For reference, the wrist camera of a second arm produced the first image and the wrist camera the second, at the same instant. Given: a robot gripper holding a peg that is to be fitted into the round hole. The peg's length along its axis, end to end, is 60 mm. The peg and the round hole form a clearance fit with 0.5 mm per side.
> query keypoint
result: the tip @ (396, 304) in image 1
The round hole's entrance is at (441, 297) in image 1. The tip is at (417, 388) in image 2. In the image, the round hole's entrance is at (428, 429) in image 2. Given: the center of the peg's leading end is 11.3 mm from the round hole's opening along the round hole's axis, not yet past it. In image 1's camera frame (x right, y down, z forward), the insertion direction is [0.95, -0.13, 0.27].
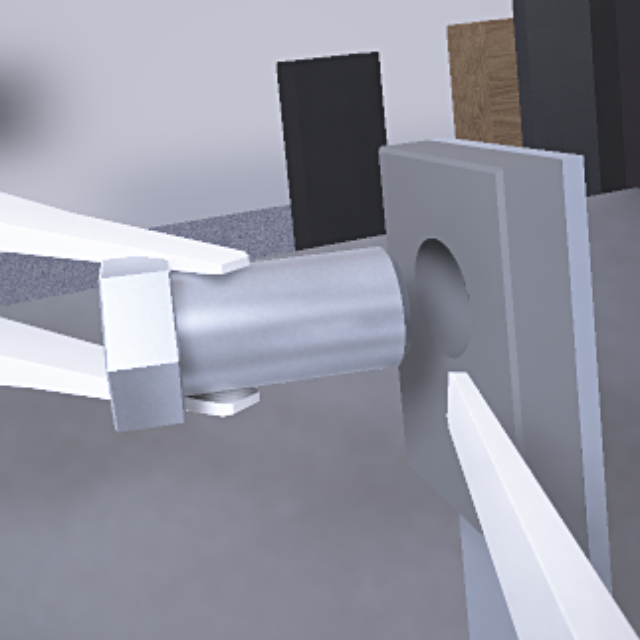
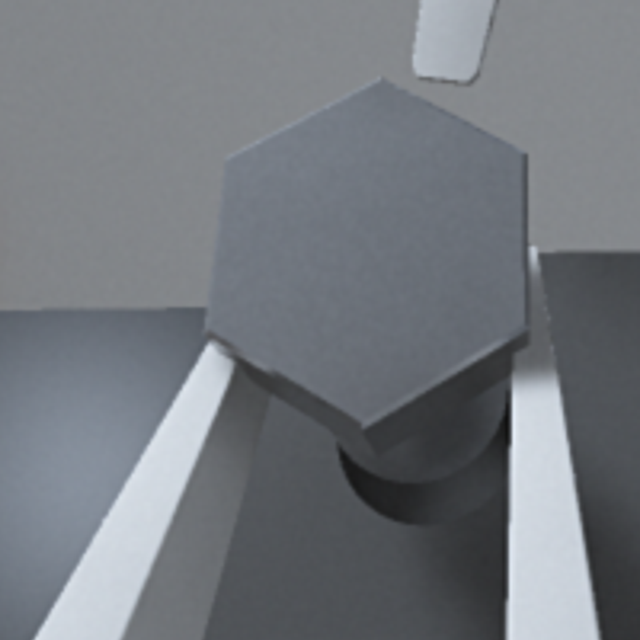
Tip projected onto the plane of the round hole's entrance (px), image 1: (444, 295)
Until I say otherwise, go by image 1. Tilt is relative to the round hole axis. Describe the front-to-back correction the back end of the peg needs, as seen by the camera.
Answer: Leaning toward the camera
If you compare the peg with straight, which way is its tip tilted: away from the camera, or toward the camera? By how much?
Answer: Toward the camera, 7.1 degrees
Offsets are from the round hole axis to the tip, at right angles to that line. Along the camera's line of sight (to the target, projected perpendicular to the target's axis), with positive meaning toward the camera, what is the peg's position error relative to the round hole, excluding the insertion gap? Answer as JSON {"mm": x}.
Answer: {"mm": 2}
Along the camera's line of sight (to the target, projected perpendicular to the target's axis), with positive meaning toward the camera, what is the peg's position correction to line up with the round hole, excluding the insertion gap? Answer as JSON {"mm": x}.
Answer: {"mm": -2}
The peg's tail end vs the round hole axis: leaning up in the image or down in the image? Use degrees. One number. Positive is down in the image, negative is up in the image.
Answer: -3.1
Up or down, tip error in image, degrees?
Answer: Down 3.1°
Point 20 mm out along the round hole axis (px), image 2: (421, 375)
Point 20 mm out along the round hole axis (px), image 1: (355, 314)
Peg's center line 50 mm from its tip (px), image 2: (382, 271)
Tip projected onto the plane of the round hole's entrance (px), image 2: (422, 417)
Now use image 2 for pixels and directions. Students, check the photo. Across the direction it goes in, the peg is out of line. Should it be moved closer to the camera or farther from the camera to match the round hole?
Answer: Closer
